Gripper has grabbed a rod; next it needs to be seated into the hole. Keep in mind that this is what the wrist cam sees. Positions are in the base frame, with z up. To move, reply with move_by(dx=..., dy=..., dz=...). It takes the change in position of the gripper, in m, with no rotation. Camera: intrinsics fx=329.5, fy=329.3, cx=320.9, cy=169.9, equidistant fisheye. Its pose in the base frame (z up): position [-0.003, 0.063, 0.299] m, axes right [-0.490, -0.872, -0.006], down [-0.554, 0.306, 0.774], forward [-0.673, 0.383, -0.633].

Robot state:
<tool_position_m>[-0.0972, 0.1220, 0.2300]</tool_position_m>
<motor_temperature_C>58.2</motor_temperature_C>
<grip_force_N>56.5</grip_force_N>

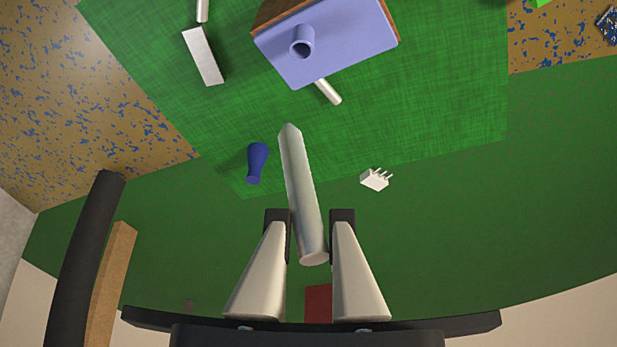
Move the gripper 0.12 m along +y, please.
move_by(dx=0.0000, dy=0.1200, dz=0.0000)

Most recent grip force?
56.5 N
